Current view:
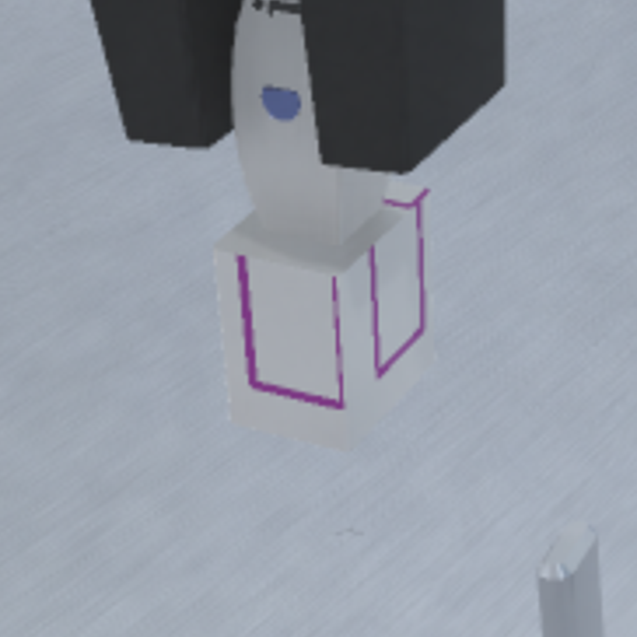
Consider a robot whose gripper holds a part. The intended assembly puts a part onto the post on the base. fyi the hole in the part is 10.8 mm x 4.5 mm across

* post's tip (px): (566, 543)
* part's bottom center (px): (335, 391)
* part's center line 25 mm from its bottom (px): (321, 177)
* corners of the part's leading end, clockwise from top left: (226, 424), (321, 333), (438, 360), (350, 455)
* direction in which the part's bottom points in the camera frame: [-0.01, 0.81, 0.59]
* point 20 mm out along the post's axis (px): (553, 373)
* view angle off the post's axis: 56°
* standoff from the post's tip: 0.010 m
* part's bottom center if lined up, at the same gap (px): (560, 459)
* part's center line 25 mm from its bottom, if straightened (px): (303, 175)
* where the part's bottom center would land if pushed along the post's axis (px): (346, 472)

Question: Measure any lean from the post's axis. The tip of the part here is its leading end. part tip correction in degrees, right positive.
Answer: 4

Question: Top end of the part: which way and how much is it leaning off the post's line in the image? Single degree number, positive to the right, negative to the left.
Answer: 4°

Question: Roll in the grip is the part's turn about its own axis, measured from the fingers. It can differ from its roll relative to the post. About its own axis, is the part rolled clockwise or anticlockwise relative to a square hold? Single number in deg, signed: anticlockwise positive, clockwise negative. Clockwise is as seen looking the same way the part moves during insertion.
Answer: 0

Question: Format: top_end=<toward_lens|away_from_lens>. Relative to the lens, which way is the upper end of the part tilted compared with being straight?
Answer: top_end=toward_lens

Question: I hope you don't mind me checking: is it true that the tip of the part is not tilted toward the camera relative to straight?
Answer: Yes

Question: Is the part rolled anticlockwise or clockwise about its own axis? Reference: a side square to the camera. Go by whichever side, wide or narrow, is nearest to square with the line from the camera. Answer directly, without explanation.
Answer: clockwise

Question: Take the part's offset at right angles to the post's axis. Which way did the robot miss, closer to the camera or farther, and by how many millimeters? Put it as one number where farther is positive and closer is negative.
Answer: +18 mm
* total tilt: 4°
